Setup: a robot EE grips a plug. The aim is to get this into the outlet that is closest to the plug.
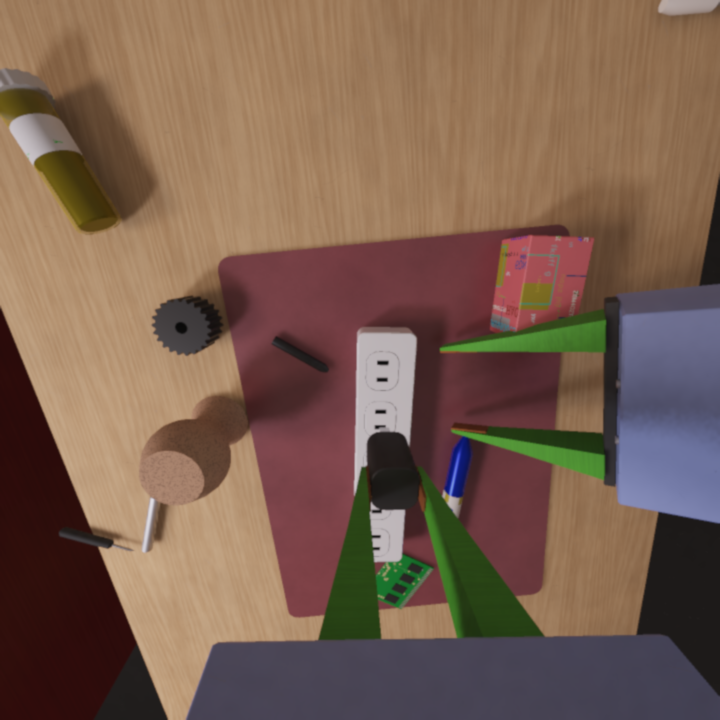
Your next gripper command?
It's lined up and straight, so slide it straight in.
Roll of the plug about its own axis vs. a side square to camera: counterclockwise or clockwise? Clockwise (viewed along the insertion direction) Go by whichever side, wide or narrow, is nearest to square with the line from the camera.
Clockwise
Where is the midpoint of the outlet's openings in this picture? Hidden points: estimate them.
(380, 419)
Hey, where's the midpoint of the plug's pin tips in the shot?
(383, 436)
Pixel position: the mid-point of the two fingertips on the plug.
(390, 471)
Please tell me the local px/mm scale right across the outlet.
1.3
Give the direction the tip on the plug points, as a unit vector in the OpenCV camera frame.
[-0.03, -0.28, 0.96]
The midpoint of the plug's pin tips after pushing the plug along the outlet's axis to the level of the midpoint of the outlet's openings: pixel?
(380, 419)
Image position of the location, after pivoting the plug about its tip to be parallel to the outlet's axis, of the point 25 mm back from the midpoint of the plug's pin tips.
(388, 457)
